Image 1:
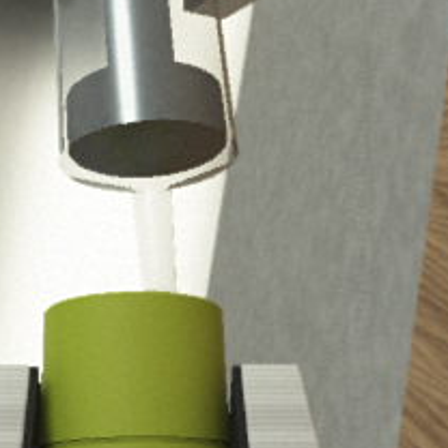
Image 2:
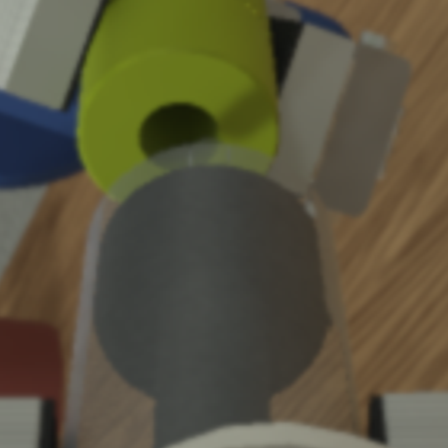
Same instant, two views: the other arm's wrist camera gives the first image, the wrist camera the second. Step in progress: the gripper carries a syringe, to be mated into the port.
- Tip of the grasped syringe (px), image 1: (159, 291)
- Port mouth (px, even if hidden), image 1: (132, 310)
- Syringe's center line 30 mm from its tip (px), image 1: (139, 37)
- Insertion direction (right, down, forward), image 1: [0.02, 0.88, -0.48]
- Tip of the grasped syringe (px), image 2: (210, 156)
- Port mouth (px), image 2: (179, 137)
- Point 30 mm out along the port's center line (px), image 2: (182, 383)
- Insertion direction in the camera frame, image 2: [-0.03, -0.38, 0.92]
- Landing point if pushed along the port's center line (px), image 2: (209, 143)
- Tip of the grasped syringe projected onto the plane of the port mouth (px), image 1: (160, 311)
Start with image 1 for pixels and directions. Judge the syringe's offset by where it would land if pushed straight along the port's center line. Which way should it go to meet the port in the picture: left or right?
Left
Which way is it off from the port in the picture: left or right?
Right
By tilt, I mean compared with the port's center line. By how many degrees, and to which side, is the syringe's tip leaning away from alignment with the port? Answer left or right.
3 degrees, right
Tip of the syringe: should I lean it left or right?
Left.
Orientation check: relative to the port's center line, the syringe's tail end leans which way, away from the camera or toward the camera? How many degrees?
Away, 4°
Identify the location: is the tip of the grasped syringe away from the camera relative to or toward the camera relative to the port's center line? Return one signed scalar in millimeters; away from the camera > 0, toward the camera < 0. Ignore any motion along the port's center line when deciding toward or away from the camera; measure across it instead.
0
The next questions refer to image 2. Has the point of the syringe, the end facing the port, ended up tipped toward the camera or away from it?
Away from it
